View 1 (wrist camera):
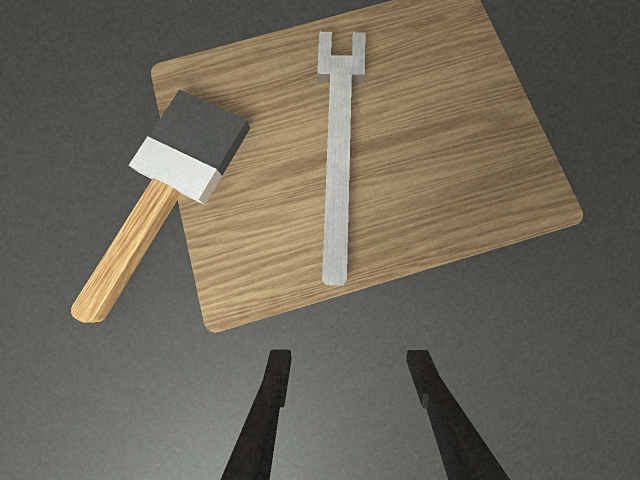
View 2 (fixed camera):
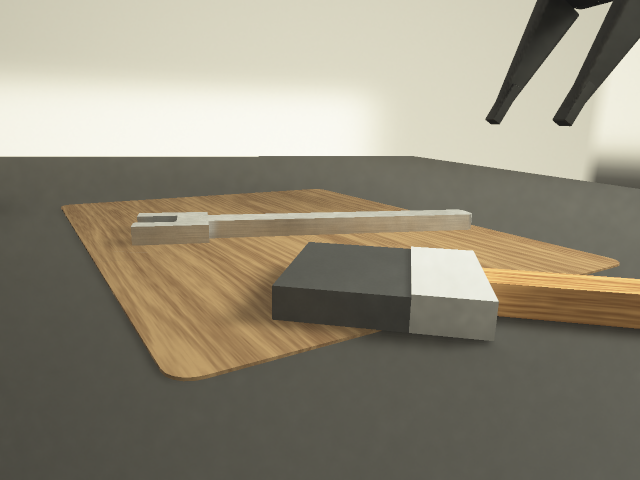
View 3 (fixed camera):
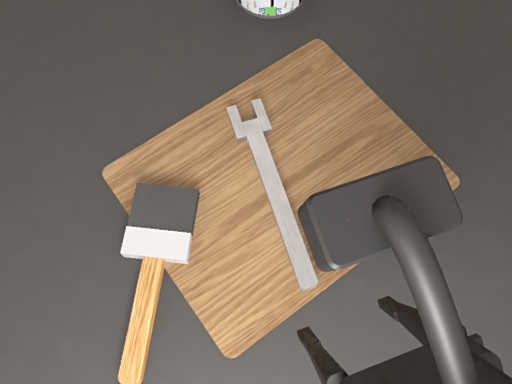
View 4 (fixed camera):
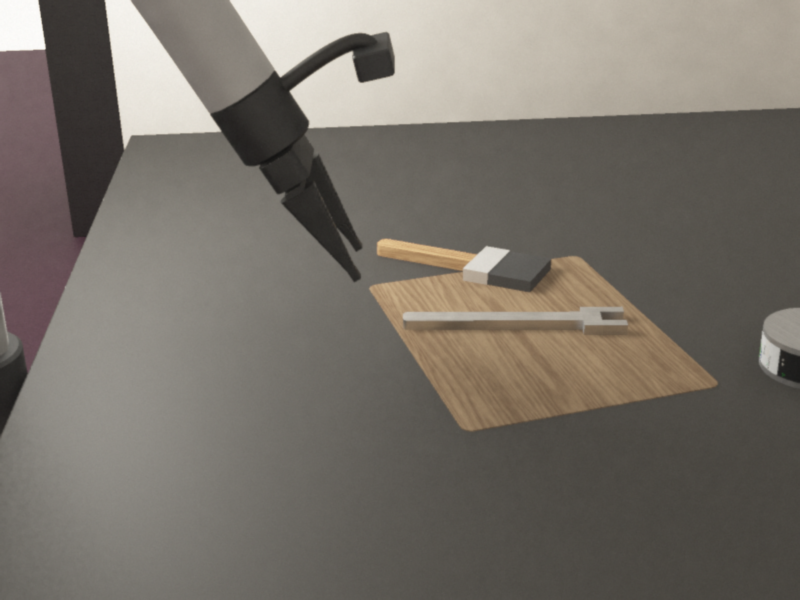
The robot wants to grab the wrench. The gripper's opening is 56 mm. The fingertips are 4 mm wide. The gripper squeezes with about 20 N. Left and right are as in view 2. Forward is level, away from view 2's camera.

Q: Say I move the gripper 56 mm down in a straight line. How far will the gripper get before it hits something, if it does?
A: All the way
